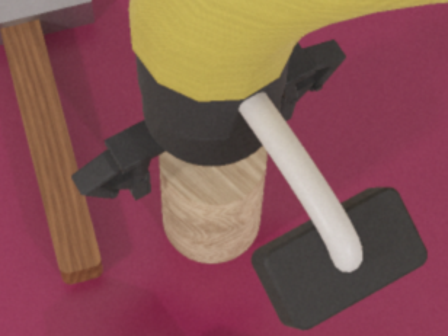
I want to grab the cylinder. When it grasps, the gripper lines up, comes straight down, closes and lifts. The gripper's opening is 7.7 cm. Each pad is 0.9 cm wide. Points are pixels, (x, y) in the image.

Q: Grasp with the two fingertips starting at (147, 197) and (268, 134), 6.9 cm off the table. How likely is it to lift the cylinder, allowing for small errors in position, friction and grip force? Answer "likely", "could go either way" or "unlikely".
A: likely
